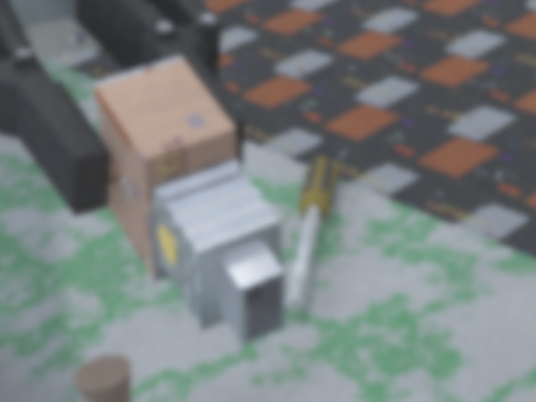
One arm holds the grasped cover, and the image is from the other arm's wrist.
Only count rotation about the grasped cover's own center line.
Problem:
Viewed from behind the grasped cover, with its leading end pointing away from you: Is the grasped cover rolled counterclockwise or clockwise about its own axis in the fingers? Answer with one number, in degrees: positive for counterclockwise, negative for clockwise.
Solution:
-8

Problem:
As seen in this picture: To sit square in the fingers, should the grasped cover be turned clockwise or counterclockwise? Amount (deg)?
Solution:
clockwise, 8 degrees
